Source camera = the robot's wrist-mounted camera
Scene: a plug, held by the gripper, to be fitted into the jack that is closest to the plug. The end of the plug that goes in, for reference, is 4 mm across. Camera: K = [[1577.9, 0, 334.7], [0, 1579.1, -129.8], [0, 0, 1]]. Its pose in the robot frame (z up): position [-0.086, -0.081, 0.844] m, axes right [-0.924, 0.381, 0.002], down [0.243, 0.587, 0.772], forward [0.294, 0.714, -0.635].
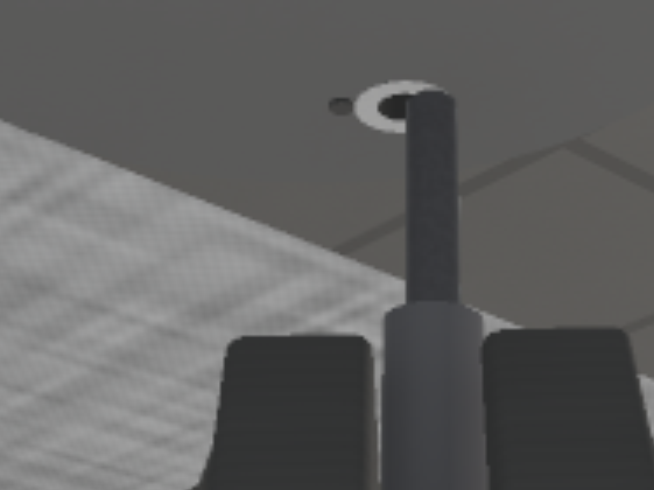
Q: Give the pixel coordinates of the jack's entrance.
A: (403, 106)
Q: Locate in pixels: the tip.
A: (431, 98)
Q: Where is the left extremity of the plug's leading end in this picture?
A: (413, 98)
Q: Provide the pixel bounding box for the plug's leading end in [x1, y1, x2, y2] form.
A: [413, 88, 449, 106]
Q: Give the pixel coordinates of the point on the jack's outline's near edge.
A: (403, 92)
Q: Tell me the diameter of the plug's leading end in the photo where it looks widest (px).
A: 36
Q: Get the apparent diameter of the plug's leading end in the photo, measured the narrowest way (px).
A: 18
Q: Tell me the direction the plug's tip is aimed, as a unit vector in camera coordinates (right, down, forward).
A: [0.03, -0.79, 0.61]
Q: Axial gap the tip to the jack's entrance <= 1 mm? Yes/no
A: Yes
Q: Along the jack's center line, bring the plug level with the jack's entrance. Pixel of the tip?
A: (431, 95)
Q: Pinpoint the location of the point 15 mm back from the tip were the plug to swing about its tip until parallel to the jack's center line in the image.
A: (439, 278)
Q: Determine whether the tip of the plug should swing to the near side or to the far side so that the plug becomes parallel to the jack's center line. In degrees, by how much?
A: 1° to the far side
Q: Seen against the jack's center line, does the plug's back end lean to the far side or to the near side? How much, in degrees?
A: 1° to the far side
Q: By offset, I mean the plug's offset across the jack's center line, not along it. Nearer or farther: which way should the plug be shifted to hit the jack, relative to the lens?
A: Farther
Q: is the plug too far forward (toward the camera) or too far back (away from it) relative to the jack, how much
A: too far forward, 1.5 mm
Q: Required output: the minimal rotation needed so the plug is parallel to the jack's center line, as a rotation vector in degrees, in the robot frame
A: [1, -2, 0]
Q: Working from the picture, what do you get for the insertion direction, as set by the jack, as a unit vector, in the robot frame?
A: [0.00, 0.00, -1.00]
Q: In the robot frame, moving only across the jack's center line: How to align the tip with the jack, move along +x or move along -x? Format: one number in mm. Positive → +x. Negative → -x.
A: +2.6
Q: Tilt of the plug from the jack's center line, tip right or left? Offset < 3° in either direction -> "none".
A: none
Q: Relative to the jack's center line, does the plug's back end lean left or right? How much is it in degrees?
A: 2° left
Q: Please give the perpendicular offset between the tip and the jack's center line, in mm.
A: 2.7
